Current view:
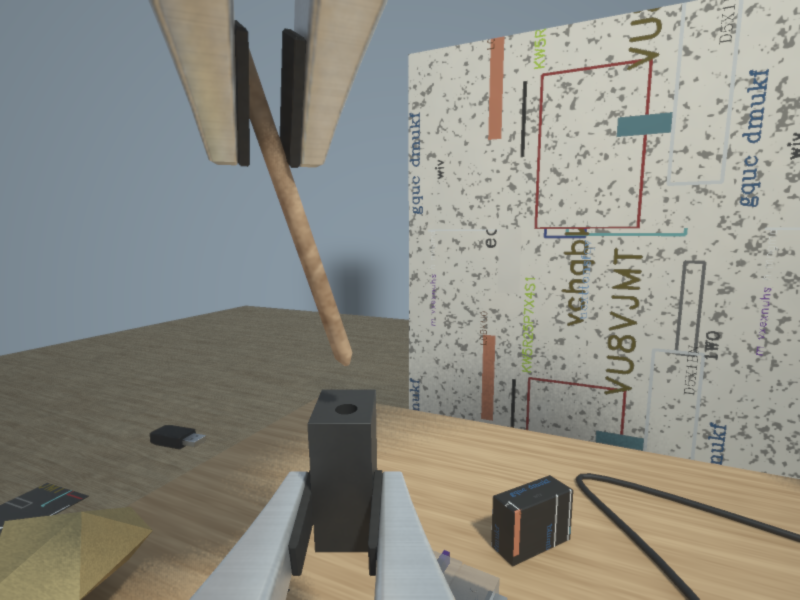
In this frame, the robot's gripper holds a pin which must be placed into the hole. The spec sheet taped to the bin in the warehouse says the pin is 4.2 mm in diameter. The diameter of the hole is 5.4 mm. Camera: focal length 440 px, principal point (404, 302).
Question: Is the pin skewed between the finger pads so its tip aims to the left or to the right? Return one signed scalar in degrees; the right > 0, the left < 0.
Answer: +16
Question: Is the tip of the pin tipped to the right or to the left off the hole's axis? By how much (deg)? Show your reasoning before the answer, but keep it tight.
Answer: Tip at (346, 364)
50 mm back along its center line: (270, 143)
If it were straight, that would be at (339, 136)
The difference has a component of 68.4 px to the left
At about 5.1 px/mm, that's 68.4 / 5.1 = 13.4 mm
Its rear end leans asin(13.4 / 50) = 16° that way, so its tip points to the right
So: right, 16°
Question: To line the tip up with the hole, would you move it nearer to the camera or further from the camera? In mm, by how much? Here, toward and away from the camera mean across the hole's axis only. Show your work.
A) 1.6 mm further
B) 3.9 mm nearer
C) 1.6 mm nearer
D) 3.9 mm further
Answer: Tip at (346, 364), hole at (346, 409)
Gap along the axis ≈ 12.1 mm
Pushed straight in, it lands at (348, 411)
Its miss has a component of 3.1 px nearer to the camera
Scale that way ≈ 1.98 px/mm
Offset = 3.1 / 1.98 = 1.6 mm
So: A
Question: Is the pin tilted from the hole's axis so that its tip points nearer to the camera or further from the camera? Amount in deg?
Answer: further, 3°
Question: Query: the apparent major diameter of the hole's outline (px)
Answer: 23 px
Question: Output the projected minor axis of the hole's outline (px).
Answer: 11 px
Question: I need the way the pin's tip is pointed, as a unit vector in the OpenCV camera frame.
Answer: [0.26, 0.91, 0.33]
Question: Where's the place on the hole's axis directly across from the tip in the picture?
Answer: (344, 362)
